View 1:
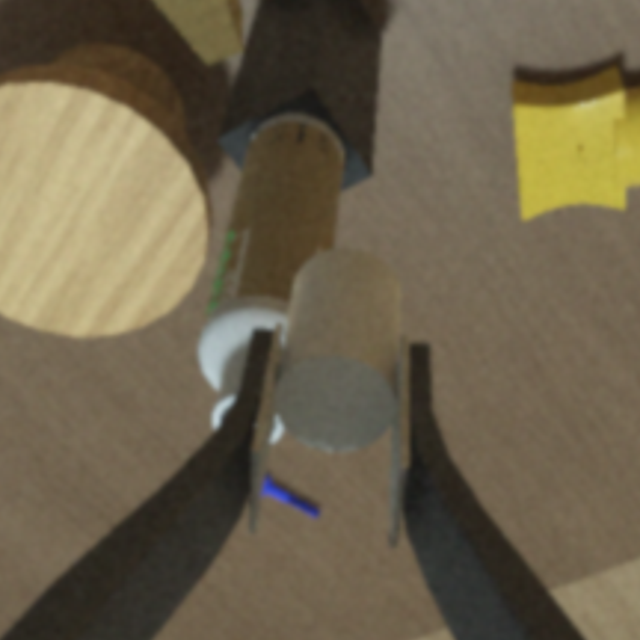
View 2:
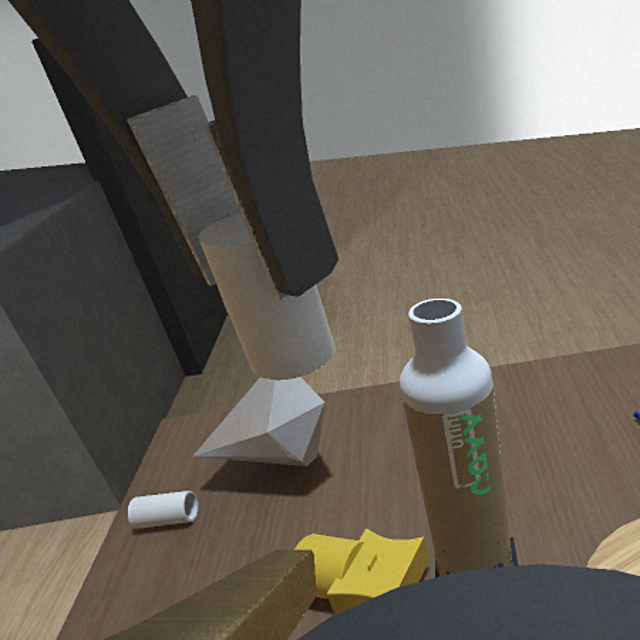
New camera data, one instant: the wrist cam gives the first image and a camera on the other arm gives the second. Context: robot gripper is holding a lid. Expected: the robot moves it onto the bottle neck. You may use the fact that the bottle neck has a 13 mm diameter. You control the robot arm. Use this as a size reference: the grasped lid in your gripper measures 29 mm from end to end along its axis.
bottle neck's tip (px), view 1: x=247, y=423
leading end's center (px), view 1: x=346, y=293
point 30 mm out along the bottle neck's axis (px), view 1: x=225, y=546
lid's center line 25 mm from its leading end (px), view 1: x=336, y=386
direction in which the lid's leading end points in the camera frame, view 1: [0.11, -0.59, 0.80]
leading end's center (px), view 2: x=294, y=357
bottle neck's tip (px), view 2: x=434, y=309
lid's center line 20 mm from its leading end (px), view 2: x=264, y=273
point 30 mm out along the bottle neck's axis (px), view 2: x=415, y=185
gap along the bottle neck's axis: 0.5 mm
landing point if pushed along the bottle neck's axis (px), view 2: x=294, y=359
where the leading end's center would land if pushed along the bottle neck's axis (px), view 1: x=346, y=291
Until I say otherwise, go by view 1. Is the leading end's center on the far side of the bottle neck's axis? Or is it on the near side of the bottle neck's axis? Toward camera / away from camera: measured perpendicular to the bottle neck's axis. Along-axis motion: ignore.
near side
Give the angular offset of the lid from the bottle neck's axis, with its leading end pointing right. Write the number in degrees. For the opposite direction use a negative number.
0.8
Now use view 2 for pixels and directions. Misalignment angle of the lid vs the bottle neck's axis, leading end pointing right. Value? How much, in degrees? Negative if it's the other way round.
1.1
